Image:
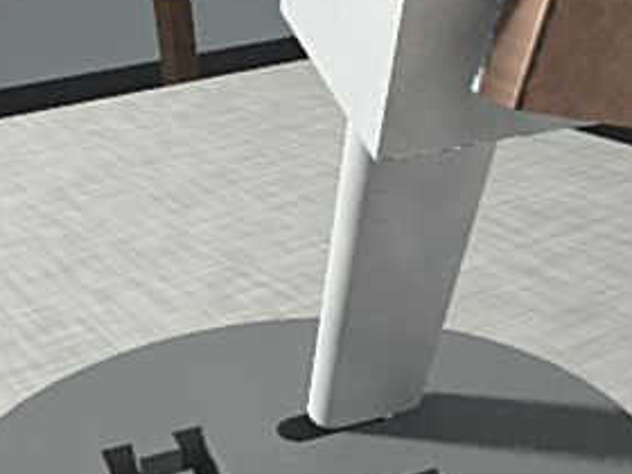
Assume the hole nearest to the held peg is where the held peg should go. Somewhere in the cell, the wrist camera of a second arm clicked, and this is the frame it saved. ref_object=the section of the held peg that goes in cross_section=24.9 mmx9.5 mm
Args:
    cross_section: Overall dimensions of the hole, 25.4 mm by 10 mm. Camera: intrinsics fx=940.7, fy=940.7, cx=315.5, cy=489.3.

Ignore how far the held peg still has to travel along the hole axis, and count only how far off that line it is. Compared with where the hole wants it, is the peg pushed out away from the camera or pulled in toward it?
Pushed out
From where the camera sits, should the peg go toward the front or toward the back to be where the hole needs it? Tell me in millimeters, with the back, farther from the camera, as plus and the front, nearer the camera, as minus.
-3.1 mm
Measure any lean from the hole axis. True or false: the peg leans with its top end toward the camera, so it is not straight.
True
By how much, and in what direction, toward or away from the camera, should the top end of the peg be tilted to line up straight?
20° away from the camera
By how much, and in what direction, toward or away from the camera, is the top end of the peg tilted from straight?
20° toward the camera
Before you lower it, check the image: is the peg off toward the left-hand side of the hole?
No
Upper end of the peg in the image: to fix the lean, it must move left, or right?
left
